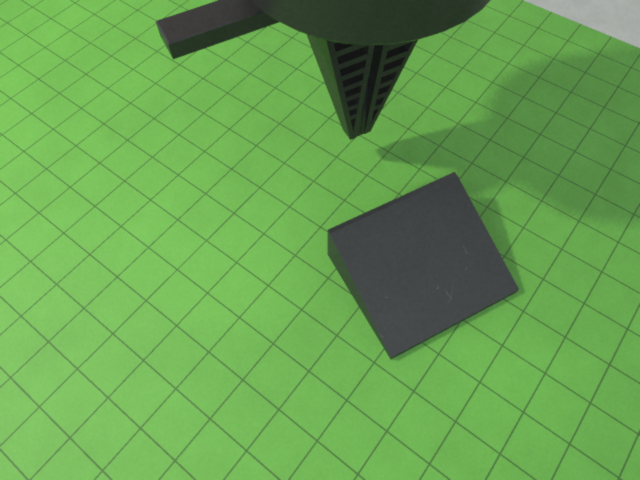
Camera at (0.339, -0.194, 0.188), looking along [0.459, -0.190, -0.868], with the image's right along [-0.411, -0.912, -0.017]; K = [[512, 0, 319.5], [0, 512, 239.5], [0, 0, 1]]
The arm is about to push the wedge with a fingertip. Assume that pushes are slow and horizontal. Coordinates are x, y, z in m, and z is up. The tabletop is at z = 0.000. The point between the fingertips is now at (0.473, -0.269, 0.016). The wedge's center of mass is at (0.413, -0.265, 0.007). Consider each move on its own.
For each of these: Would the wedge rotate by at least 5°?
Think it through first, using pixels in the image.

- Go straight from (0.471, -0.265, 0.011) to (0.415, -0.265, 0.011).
Center of mass: (414, 252)
Path: (349, 143) to (413, 245)
The line of the push goes through the center of mass.
That leaves almost no lever to turn it.
Answer: No.

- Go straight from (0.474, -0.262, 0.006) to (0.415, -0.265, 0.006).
Center of mass: (414, 252)
Path: (341, 150) to (411, 250)
The line of the push goes through the center of mass.
That leaves almost no lever to turn it.
Answer: No.
